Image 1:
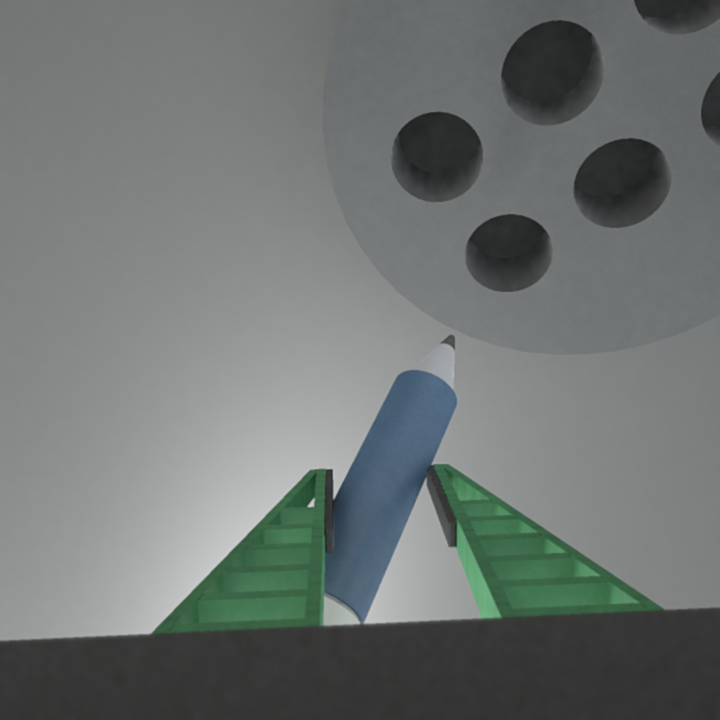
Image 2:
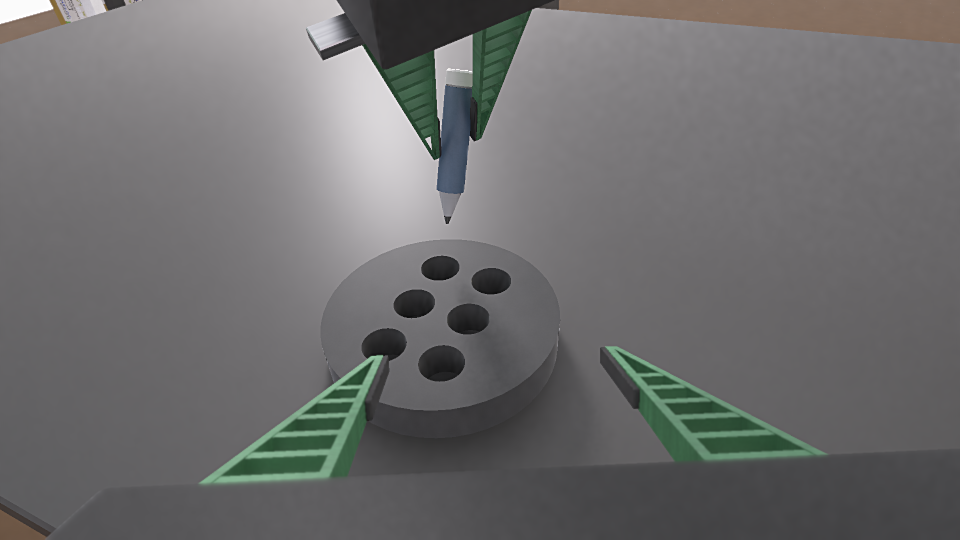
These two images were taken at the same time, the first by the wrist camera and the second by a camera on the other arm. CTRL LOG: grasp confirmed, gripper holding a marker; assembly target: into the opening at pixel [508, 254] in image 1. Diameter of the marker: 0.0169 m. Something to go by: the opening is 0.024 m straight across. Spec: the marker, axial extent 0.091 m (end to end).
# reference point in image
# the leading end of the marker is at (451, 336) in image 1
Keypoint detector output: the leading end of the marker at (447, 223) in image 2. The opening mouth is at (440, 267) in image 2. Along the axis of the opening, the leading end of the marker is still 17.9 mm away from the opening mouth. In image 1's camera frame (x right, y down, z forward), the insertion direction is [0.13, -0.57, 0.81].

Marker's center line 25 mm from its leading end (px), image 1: (420, 404)
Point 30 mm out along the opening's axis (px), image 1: (513, 309)
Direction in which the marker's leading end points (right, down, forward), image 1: [0.39, -0.70, 0.60]
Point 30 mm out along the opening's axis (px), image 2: (436, 228)
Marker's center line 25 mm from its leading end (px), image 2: (450, 184)
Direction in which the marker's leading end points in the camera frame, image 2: [-0.11, 0.93, 0.36]
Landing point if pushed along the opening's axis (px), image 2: (449, 246)
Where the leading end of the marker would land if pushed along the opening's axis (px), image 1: (453, 303)

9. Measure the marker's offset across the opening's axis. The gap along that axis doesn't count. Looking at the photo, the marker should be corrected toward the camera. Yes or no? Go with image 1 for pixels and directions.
Yes

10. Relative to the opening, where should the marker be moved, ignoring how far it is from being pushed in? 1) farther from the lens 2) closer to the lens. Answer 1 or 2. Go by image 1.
2

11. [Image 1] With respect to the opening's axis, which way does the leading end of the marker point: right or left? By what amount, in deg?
Right, 17 degrees

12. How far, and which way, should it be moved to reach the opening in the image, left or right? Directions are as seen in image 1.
16 mm right

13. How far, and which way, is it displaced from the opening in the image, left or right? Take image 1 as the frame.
16 mm left

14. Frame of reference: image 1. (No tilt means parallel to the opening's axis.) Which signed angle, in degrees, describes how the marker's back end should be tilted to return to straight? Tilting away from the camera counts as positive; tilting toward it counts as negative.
-12°

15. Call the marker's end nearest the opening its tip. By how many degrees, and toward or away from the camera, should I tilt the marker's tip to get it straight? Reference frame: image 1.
12 degrees, away from the camera.

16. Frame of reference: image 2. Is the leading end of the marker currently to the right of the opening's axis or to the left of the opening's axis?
Right
